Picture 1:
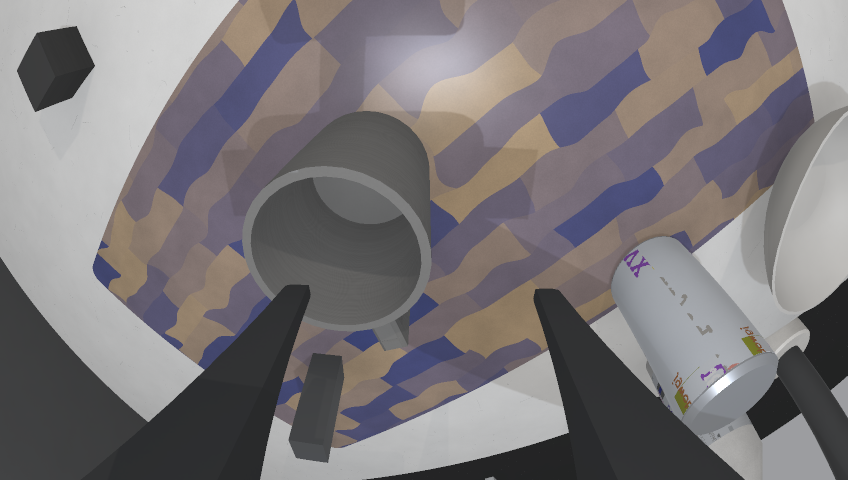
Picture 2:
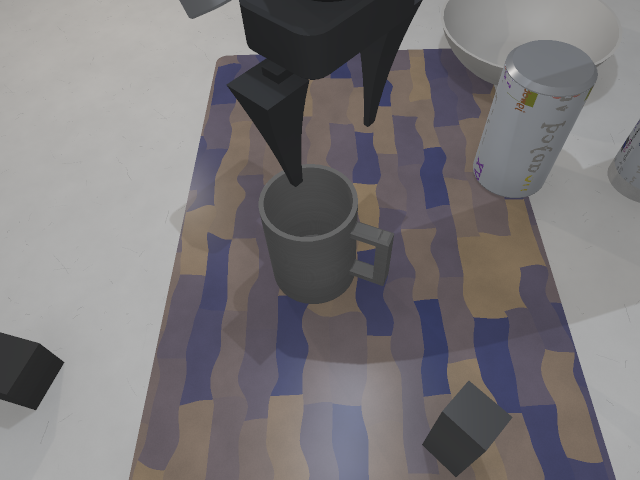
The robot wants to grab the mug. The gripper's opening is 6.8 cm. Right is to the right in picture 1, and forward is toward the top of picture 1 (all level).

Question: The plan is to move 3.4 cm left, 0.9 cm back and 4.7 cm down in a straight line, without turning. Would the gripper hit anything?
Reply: Yes.
